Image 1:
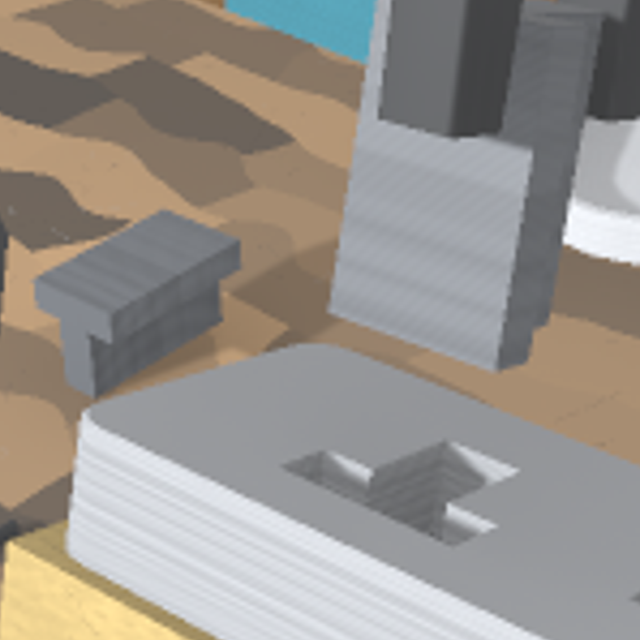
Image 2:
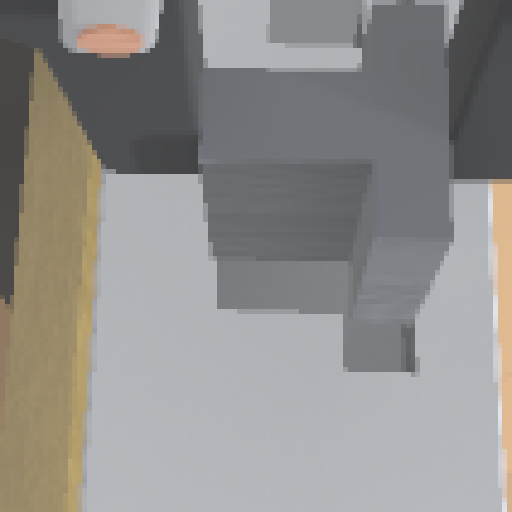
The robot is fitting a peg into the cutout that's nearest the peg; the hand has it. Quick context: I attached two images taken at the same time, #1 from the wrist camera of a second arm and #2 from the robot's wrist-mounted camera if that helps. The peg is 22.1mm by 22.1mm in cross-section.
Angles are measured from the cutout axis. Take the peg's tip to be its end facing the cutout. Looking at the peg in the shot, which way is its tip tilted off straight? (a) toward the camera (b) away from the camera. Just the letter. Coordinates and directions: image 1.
a
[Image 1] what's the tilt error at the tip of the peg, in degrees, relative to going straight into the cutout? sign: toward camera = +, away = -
+3°
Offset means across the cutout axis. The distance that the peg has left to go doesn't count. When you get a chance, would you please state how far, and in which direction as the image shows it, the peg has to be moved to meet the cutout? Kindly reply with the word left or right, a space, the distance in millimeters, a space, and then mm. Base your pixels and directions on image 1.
left 1.6 mm
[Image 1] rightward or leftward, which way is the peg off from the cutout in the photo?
rightward
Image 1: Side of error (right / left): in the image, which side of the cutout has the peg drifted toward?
Right
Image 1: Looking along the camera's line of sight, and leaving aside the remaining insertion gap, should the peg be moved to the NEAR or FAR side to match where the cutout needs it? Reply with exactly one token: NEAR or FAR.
NEAR
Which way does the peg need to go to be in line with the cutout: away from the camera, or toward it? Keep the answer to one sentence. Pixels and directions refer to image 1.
It needs to go toward the camera.
